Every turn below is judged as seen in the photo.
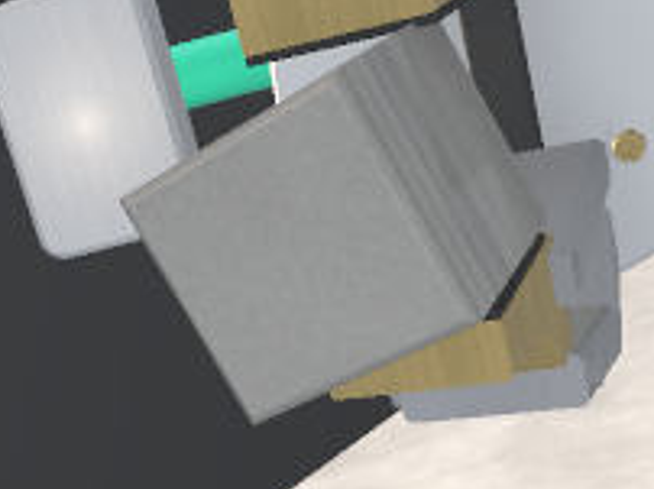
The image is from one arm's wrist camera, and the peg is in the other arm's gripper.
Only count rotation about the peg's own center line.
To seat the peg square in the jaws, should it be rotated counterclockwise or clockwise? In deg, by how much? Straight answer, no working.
clockwise, 17.3 degrees
